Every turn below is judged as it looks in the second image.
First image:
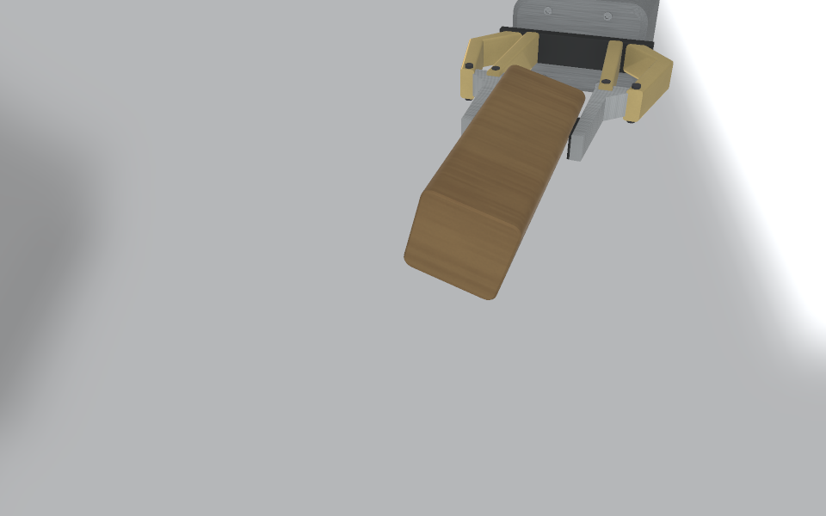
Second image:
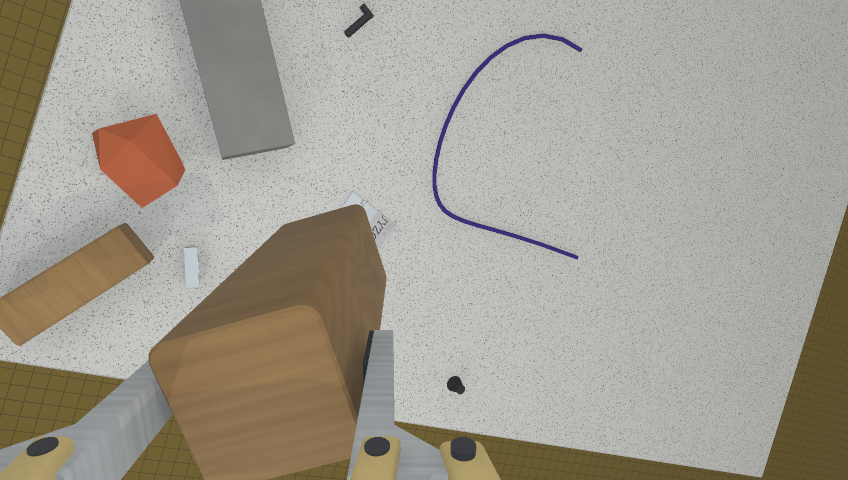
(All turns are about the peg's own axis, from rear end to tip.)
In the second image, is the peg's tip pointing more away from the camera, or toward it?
Away
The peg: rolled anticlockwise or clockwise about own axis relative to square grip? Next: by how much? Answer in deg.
Anticlockwise, 16°
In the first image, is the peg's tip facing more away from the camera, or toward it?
Toward
